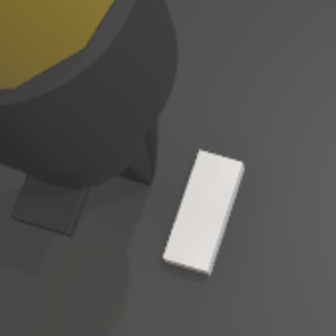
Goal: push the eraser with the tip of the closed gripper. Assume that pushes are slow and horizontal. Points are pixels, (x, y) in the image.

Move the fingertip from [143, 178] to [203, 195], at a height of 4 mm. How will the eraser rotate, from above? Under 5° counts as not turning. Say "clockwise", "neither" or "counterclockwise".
clockwise
